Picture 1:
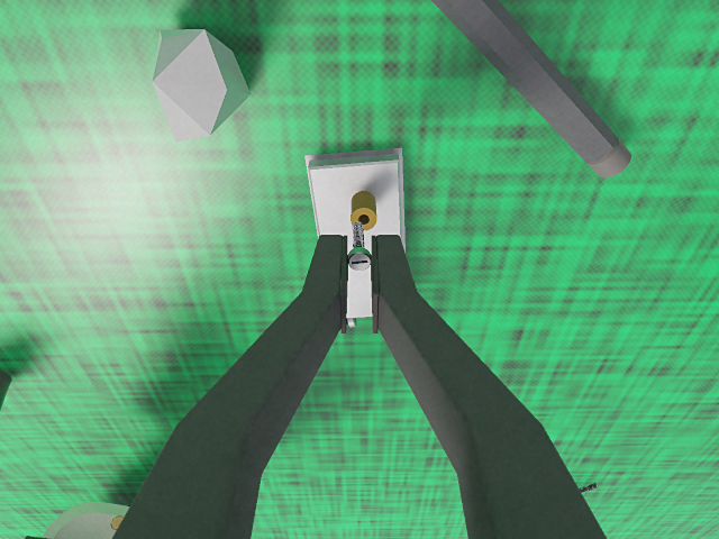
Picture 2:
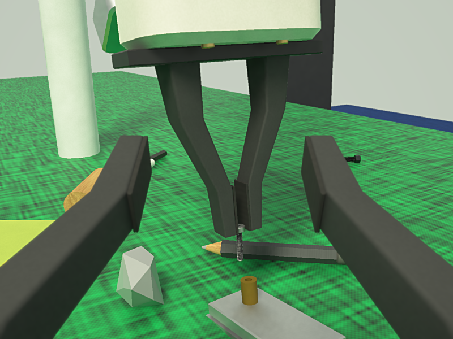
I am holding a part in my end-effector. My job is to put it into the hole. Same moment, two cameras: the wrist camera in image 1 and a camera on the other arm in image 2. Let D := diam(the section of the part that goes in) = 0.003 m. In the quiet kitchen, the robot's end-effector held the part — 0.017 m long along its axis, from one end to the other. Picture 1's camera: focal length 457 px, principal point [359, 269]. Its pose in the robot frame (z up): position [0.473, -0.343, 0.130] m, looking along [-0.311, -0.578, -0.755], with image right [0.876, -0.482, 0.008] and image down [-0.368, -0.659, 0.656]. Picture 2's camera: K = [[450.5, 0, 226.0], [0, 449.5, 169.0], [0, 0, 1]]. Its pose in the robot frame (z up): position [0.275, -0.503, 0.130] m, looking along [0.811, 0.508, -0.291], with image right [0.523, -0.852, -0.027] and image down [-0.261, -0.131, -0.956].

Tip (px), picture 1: [357, 225]
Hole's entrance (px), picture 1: [363, 219]
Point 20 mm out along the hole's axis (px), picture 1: [364, 257]
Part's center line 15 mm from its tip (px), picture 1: [359, 257]
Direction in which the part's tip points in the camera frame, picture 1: [-0.03, -0.60, 0.80]
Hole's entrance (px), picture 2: [248, 279]
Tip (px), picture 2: [240, 259]
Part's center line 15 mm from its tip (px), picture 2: [239, 229]
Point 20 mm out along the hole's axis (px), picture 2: [245, 239]
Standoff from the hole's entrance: 9.4 mm
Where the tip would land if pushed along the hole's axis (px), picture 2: [241, 278]
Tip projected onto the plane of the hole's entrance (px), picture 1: [357, 209]

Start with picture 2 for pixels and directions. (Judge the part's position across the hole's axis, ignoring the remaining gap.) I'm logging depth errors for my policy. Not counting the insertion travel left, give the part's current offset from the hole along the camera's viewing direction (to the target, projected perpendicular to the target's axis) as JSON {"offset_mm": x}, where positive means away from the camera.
{"offset_mm": 2.0}

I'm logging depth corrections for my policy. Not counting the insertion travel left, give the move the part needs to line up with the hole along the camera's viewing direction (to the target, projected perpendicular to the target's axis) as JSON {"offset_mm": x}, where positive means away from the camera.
{"offset_mm": -2.0}

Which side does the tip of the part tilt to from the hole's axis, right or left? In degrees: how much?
Left, 2°

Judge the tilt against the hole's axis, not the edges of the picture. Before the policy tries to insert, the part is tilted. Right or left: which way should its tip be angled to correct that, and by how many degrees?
Right, 2 degrees

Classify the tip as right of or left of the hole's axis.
Left

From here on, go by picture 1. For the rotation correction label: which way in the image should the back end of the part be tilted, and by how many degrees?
Left, 2°

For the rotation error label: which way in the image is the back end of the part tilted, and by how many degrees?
Right, 2°
